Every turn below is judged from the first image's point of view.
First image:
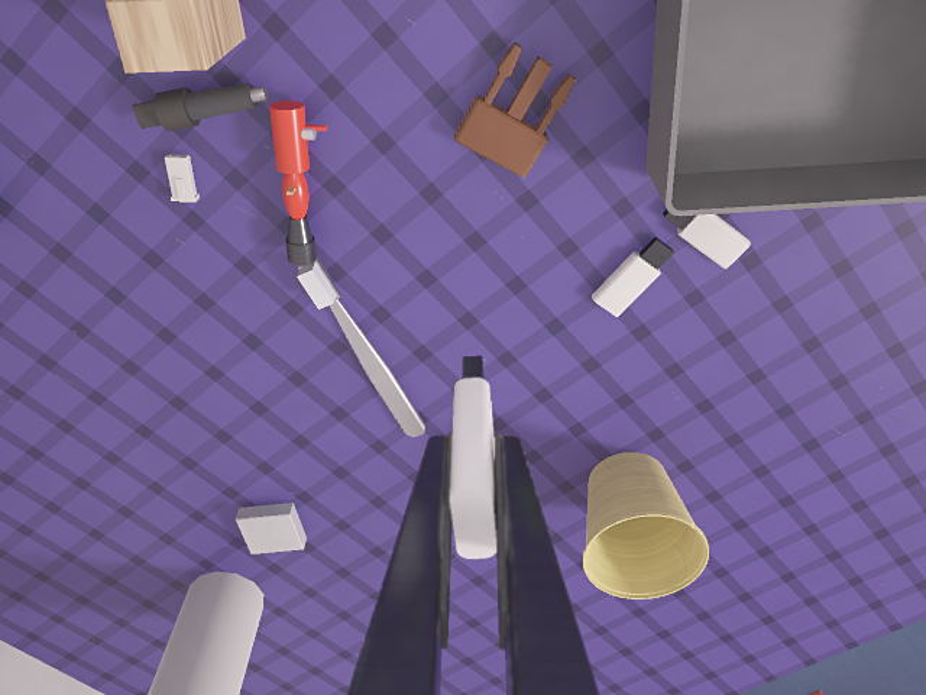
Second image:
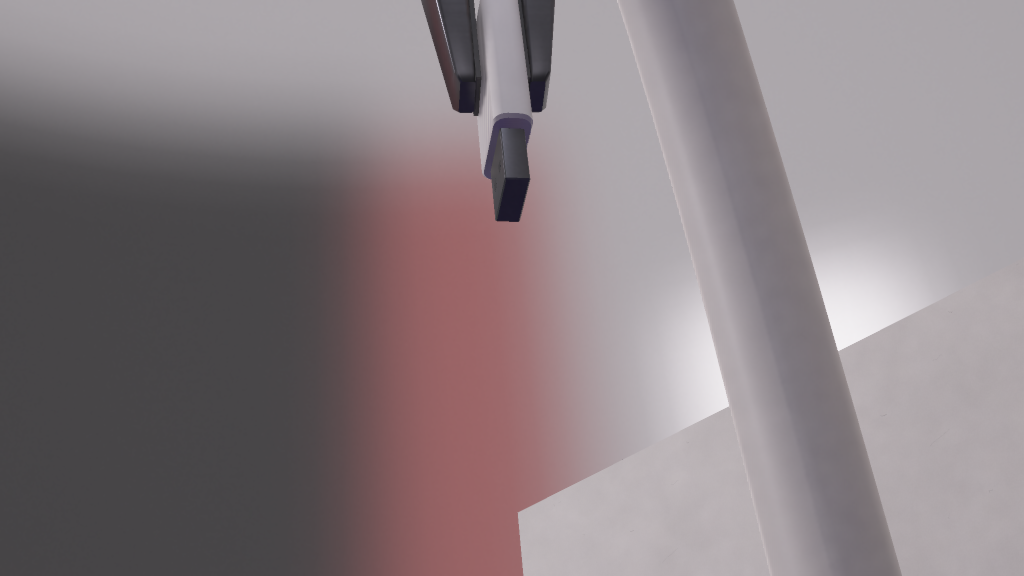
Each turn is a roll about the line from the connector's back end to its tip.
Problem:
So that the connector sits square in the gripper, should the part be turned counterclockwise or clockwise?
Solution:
clockwise
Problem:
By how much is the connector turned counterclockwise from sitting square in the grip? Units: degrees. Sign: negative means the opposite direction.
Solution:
5
